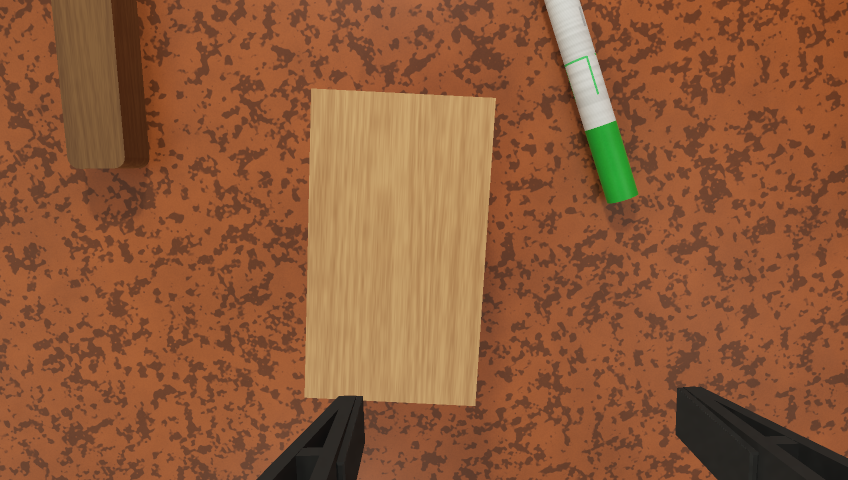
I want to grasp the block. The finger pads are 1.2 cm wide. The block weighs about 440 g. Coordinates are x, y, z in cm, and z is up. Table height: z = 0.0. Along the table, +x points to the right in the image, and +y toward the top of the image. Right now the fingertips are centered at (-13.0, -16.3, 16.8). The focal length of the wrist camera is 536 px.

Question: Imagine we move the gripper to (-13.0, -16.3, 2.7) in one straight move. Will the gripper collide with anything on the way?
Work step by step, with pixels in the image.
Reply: Path of the gripper's tip: (519, 414) to (471, 286)
Height above the table: 16.8 cm to 2.7 cm
After 7.0 cm, a finger hits the block at (384, 316).
Answer: Yes.

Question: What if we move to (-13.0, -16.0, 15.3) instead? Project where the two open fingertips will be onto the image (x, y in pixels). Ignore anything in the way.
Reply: (370, 384) and (651, 377)

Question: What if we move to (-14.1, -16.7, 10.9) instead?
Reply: (353, 352) and (567, 346)

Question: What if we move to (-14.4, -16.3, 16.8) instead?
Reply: (308, 418) and (619, 410)
